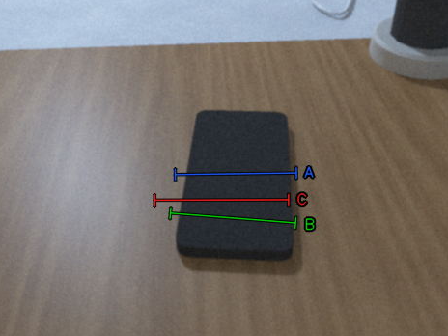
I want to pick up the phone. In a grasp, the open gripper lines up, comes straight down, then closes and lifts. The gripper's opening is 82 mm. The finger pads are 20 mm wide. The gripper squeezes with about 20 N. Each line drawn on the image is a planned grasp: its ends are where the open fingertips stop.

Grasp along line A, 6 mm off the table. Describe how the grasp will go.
It's held firmly, and lifts cleanly.
